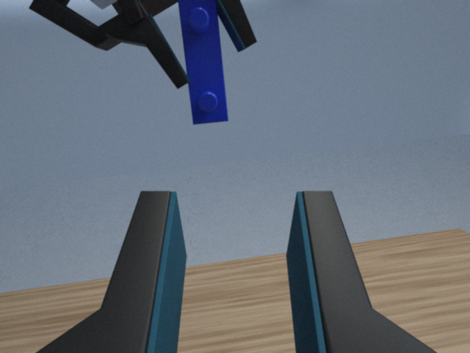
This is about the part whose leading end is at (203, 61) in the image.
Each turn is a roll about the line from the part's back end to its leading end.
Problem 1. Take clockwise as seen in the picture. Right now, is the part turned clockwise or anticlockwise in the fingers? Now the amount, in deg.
clockwise, 24 deg
